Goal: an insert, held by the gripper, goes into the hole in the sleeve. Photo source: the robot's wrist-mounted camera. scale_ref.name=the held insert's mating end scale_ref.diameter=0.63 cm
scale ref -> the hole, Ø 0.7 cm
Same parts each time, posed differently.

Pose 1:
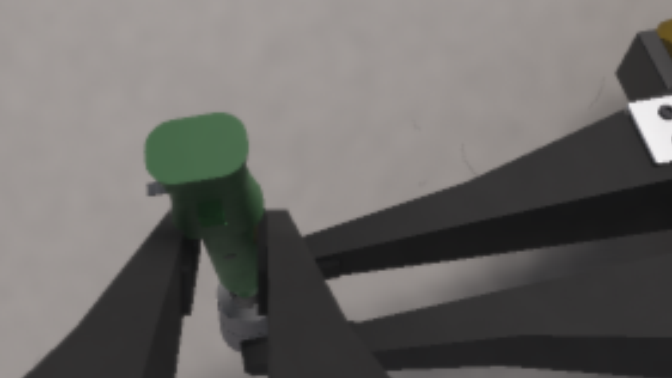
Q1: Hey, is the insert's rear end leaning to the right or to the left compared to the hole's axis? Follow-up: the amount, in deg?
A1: 7° left
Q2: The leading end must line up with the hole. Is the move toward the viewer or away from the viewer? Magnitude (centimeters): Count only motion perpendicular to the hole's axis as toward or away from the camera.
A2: 0.02 cm toward
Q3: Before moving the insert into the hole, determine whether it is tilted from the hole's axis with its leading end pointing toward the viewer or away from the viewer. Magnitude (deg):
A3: 0°

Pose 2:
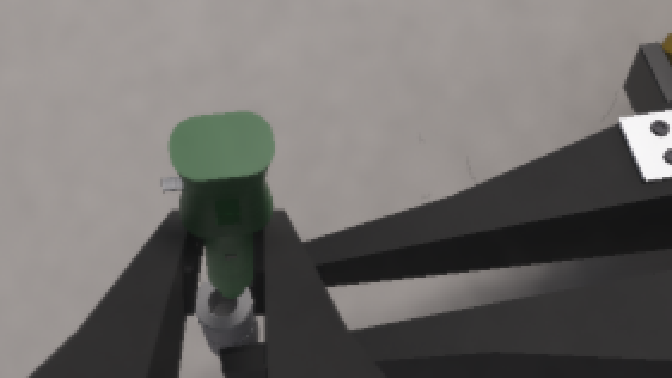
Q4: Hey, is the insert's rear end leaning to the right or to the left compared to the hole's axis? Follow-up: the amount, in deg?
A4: 4° right
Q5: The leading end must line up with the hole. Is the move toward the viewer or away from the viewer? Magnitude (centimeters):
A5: 0.12 cm away
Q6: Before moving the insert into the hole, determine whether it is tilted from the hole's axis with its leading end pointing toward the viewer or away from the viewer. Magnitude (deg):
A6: 2° away

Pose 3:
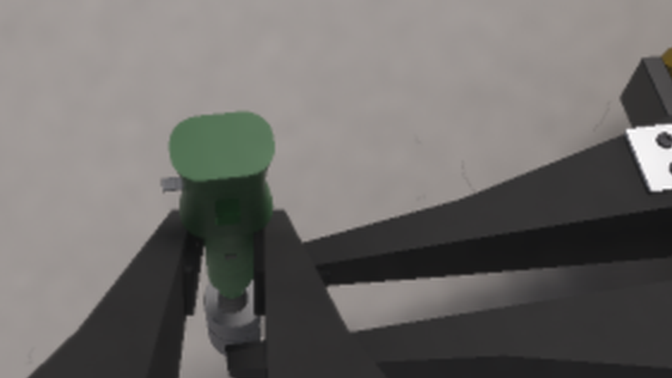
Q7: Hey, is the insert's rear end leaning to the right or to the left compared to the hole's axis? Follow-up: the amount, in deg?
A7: 0°
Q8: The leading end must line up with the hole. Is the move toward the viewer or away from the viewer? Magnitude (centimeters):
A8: 0.00 cm
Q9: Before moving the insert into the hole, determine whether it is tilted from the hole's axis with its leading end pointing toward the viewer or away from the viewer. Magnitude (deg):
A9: 0°

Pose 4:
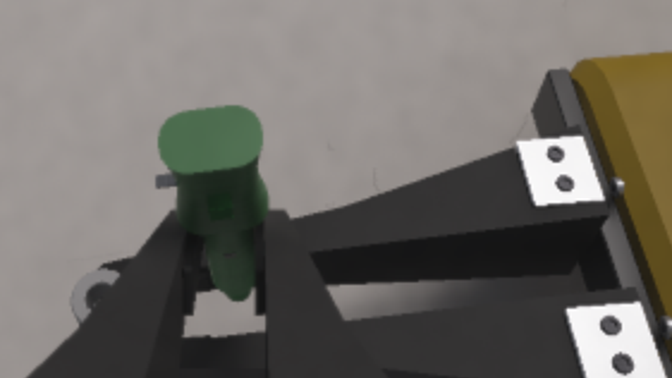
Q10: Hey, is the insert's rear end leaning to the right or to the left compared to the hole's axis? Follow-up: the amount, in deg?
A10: 3° left
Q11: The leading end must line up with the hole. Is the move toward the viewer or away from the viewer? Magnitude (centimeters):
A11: 0.86 cm away
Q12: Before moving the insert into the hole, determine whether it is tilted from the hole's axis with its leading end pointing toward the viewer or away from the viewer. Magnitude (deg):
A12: 2° toward

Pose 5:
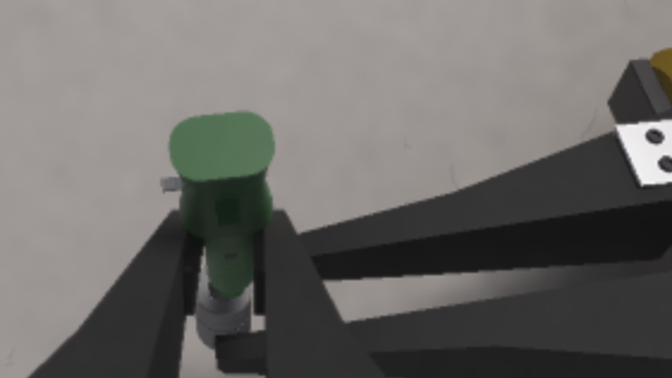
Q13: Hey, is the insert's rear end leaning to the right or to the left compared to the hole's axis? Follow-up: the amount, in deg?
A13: 2° left
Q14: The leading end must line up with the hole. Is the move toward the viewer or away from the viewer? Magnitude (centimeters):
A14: 0.15 cm away
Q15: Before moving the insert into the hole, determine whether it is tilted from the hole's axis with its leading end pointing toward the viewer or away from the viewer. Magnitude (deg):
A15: 3° away

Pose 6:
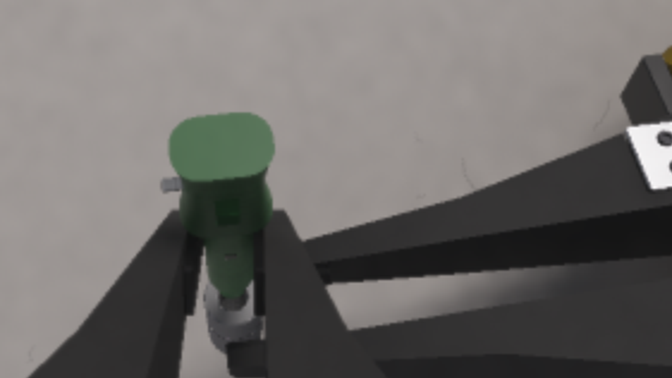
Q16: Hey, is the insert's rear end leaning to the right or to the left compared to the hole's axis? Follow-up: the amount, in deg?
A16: 0°
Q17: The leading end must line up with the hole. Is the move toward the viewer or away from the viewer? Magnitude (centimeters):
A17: 0.02 cm away
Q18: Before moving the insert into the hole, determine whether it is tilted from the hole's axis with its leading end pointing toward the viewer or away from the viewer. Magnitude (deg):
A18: 0°

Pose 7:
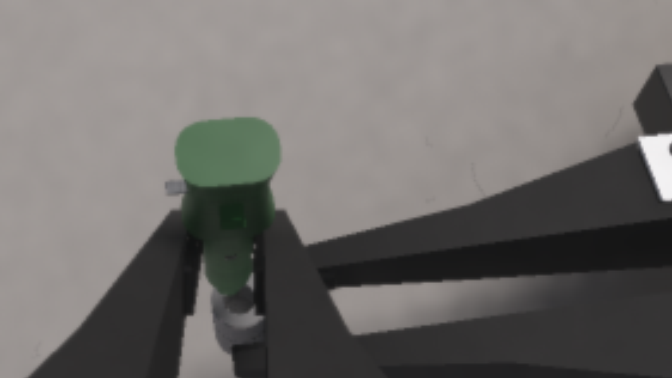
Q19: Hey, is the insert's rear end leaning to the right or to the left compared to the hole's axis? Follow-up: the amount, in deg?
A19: 2° right
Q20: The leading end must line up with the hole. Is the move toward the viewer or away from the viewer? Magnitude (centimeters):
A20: 0.10 cm toward
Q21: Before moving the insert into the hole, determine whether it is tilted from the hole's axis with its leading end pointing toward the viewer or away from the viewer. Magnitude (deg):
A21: 1° away

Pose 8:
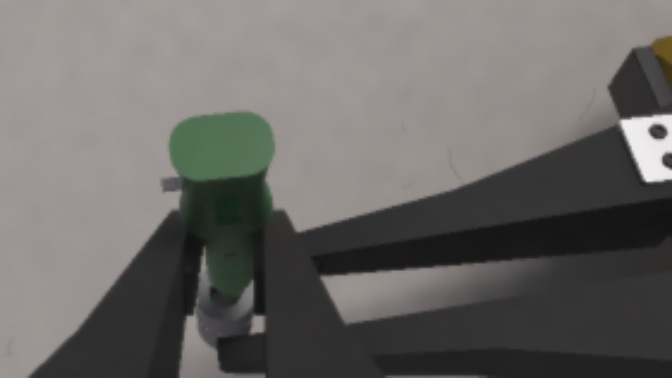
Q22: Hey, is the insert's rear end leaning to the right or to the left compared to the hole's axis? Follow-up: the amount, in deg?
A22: 3° left
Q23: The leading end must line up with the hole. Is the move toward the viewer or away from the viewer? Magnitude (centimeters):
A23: 0.04 cm toward
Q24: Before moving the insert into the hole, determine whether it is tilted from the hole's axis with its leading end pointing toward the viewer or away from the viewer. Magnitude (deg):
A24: 1° toward
